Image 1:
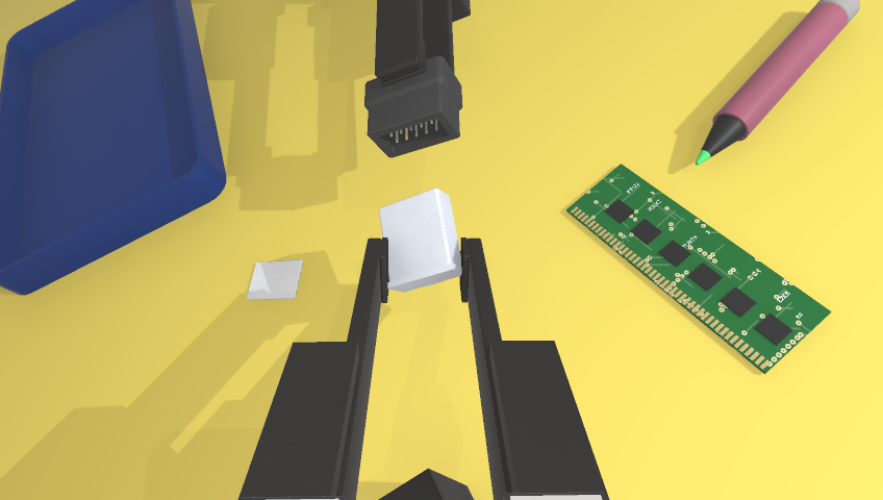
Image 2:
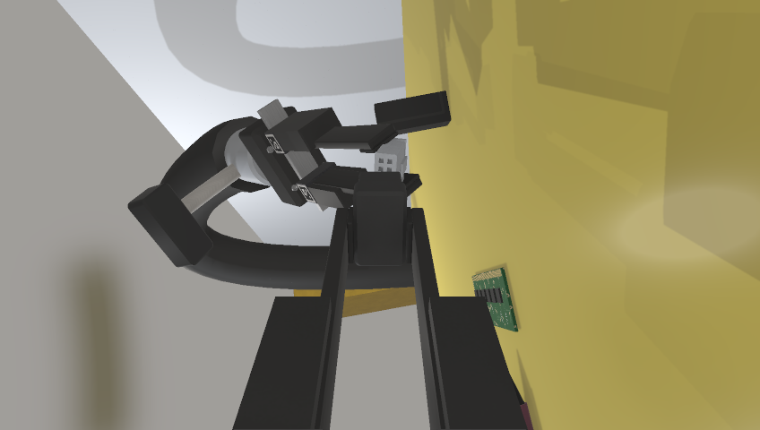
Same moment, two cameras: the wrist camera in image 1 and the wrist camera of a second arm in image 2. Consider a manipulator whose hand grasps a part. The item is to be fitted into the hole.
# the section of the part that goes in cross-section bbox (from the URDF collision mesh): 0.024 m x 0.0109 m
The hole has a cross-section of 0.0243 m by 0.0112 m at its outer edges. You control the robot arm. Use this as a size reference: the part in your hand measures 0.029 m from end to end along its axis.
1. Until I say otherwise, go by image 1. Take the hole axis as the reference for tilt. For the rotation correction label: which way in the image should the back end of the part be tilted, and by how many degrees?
Left, 9°
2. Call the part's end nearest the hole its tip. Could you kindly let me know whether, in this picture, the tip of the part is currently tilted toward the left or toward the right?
The tip is tilted toward the left.
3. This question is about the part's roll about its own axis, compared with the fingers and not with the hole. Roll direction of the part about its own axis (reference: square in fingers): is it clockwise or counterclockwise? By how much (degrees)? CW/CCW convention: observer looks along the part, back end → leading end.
28° counterclockwise
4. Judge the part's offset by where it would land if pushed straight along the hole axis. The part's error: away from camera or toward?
Away from the camera.
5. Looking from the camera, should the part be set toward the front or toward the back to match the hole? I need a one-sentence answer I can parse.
It should be set toward the front.
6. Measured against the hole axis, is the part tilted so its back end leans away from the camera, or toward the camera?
Away
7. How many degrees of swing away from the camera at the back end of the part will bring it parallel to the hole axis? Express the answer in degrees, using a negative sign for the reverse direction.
-8
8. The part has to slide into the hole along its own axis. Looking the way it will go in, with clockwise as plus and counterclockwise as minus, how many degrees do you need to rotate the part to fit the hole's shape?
+2°
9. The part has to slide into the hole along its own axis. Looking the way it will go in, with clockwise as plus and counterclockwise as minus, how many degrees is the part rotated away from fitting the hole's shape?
-2°
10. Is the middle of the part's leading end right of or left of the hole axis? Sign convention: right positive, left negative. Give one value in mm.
-0.1
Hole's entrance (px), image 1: [413, 136]
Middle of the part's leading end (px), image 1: [413, 202]
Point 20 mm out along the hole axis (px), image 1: [414, 182]
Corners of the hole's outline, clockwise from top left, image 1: [377, 137], [436, 118], [449, 135], [392, 152]
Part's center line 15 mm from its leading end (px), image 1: [420, 242]
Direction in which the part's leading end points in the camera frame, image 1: [-0.17, -0.95, 0.28]
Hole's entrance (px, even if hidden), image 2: [379, 203]
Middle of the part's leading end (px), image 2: [384, 177]
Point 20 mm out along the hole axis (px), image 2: [379, 185]
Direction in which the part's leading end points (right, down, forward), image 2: [-0.19, 0.38, -0.90]
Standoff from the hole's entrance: 26.7 mm
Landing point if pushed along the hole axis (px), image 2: [385, 201]
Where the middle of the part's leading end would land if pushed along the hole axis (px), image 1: [413, 140]
